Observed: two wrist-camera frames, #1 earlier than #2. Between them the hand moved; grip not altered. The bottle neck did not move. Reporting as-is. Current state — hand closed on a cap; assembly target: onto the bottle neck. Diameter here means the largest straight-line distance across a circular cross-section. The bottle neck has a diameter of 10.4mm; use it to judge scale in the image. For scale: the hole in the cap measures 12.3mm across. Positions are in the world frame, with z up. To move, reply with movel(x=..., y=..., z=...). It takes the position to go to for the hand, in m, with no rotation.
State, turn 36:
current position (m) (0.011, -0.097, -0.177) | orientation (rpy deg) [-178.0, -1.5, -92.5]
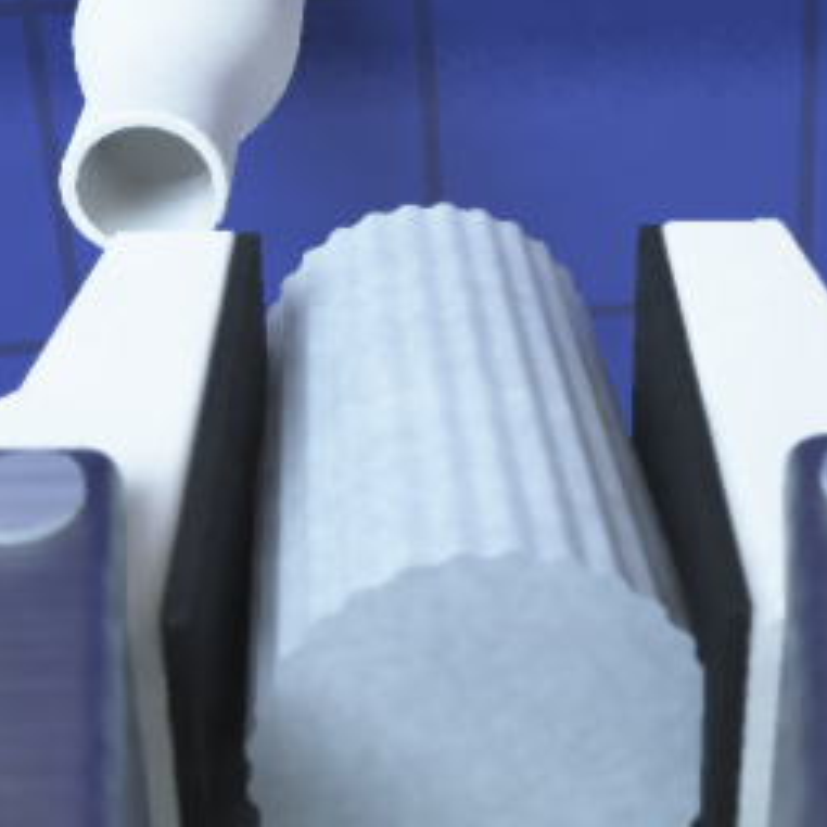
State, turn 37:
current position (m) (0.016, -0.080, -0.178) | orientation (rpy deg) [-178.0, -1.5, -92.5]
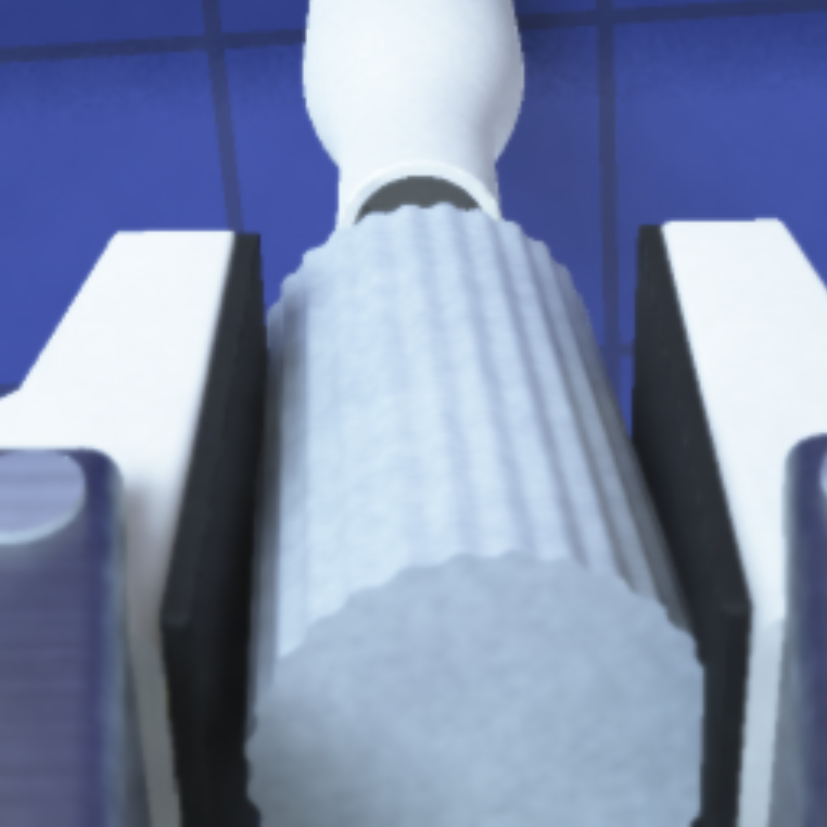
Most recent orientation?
[-178.0, -1.5, -92.5]
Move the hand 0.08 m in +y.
movel(x=0.016, y=0.000, z=-0.178)
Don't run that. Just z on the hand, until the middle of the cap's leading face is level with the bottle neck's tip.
movel(x=0.016, y=-0.080, z=-0.192)
